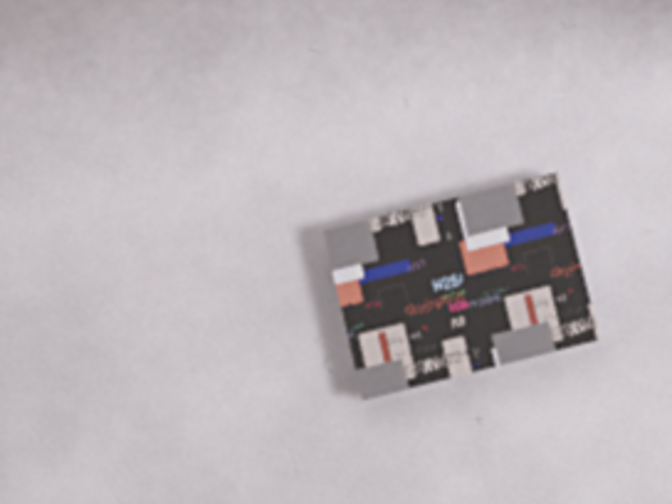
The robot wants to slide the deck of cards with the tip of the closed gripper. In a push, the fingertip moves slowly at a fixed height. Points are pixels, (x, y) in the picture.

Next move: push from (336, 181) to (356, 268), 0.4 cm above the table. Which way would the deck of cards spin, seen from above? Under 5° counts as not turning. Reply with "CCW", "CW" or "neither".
CCW
